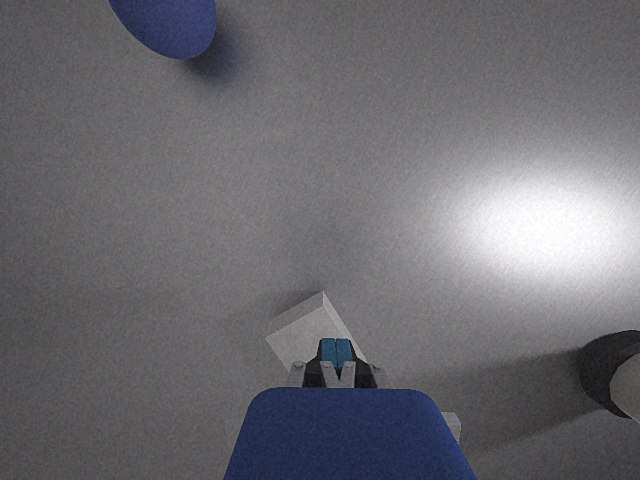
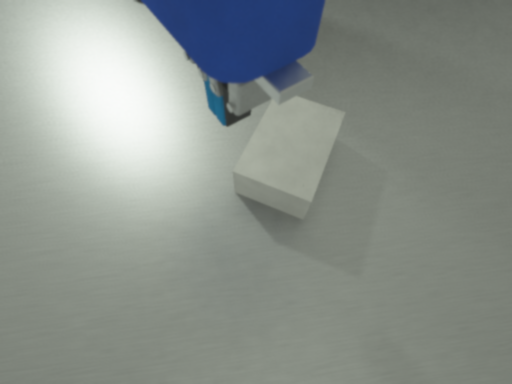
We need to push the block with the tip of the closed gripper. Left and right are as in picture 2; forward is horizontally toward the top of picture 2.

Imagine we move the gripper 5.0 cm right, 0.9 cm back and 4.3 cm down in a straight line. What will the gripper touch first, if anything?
Nothing
